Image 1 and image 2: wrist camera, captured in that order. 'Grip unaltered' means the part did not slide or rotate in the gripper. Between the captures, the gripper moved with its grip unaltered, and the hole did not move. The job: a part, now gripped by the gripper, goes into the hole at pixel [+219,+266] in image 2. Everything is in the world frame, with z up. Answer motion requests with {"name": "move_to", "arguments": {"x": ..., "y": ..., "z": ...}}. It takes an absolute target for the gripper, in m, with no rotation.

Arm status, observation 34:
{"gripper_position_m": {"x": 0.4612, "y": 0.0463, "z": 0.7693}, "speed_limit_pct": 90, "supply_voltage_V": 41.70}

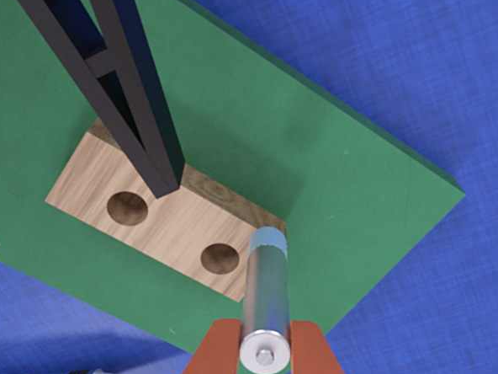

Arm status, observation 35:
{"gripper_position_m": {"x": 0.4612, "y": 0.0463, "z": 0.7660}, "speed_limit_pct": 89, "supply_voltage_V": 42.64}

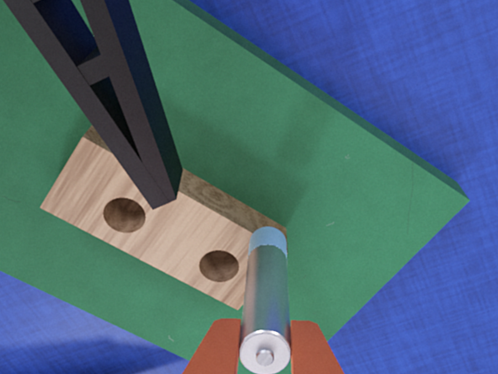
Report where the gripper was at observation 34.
{"x": 0.4612, "y": 0.0463, "z": 0.7693}
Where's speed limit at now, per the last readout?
89%
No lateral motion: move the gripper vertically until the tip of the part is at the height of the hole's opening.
{"name": "move_to", "arguments": {"x": 0.4612, "y": 0.0463, "z": 0.7635}}
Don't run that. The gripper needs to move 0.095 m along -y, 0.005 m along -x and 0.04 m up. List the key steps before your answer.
Now at {"x": 0.4612, "y": 0.0463, "z": 0.7660}
Move by {"x": -0.0050, "y": -0.0950, "z": 0.0400}
x: 0.4612 - 0.0050 = 0.4562
y: 0.0463 - 0.0950 = -0.0487
z: 0.7660 + 0.0400 = 0.8060
=> {"name": "move_to", "arguments": {"x": 0.4562, "y": -0.0487, "z": 0.8060}}
